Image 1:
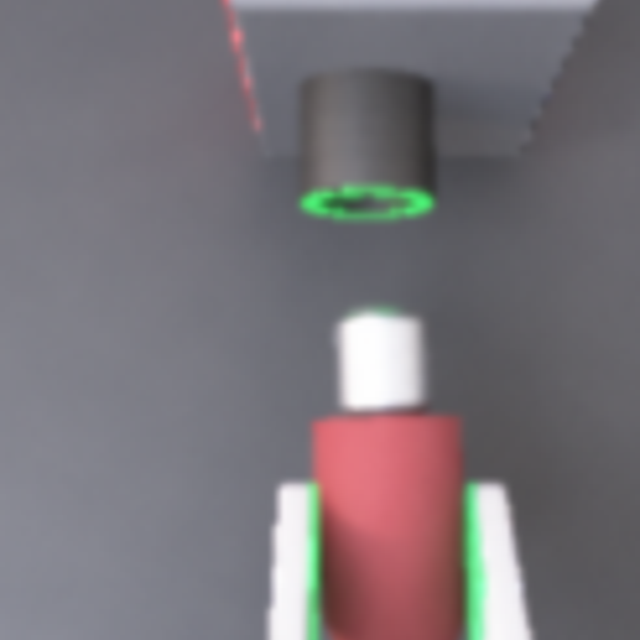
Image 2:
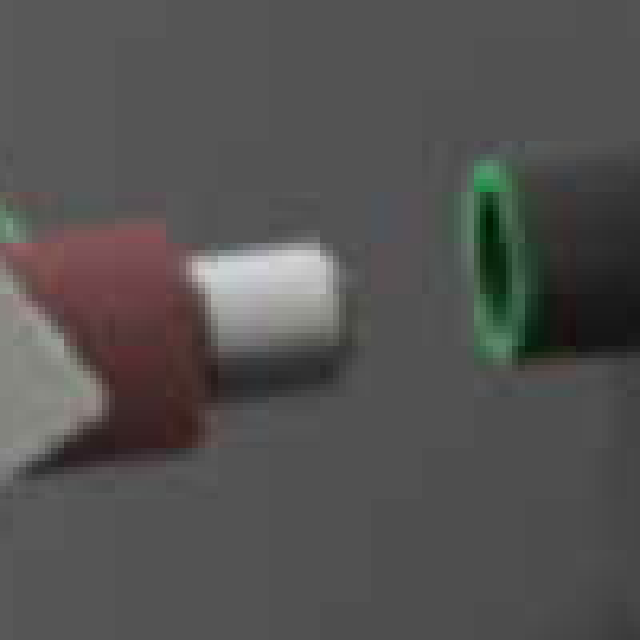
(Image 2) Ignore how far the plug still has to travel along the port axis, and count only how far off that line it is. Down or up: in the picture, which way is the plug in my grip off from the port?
down
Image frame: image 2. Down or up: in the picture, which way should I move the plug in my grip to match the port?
up
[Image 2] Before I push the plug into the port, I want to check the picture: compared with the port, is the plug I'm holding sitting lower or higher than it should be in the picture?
lower
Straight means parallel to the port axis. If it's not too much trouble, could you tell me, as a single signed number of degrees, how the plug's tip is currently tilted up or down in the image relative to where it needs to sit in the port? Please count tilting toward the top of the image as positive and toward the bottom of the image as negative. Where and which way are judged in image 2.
+3°
